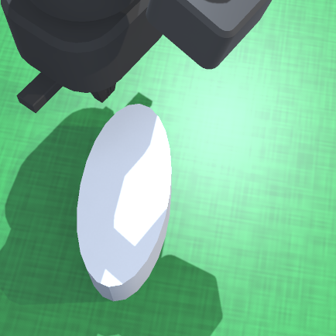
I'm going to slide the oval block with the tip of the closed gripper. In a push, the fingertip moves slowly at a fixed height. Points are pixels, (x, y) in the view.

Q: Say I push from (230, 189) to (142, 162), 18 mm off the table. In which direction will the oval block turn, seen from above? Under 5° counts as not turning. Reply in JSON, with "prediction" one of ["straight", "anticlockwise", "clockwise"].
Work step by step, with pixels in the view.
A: In the view, it goes mostly left.
The center of mass is at (126, 199). Projected to the push's height, it's at (126, 194).
The push's line passes above the center of mass.
Pushing left, above the center of mass, turns it counterclockwise.
Answer: {"prediction": "anticlockwise"}
